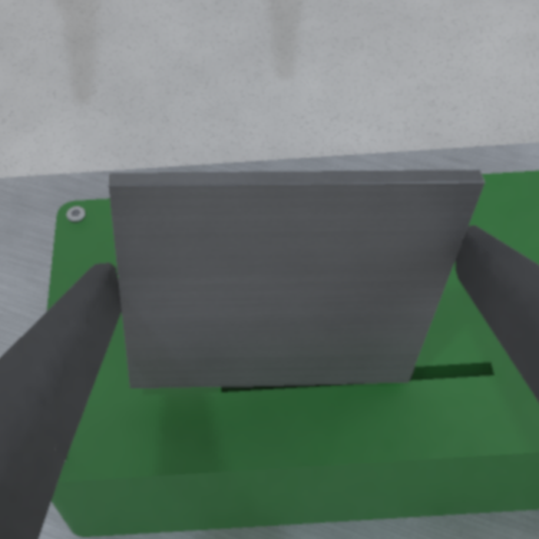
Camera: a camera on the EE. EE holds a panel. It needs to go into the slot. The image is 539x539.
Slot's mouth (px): [356, 377]
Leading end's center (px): [269, 379]
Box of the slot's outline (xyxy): [219, 361, 494, 392]
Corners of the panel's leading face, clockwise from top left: [130, 376], [405, 370], [408, 382], [129, 389]
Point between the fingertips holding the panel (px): [284, 269]
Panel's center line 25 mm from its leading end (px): [279, 313]
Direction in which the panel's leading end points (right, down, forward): [-0.03, 0.68, 0.74]
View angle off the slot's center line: 27 degrees
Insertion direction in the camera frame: [0.05, 0.61, 0.79]
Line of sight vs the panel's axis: 31 degrees
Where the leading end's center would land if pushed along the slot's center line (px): [269, 388]
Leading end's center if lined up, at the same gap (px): [357, 368]
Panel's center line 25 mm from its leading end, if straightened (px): [269, 323]
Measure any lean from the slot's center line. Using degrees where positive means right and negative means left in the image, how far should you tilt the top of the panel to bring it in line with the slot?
-4°
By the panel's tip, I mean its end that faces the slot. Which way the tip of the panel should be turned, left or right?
It should be turned to the right.
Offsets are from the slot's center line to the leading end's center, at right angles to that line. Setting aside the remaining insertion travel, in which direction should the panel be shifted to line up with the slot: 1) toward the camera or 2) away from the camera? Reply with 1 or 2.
2
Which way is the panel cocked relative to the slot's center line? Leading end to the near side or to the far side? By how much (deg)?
5 degrees to the near side
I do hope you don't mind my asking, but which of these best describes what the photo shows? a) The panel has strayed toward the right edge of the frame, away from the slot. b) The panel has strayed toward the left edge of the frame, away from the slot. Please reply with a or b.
b
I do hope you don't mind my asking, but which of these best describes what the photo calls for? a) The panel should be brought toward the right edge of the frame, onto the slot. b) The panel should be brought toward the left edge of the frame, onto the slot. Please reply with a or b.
a
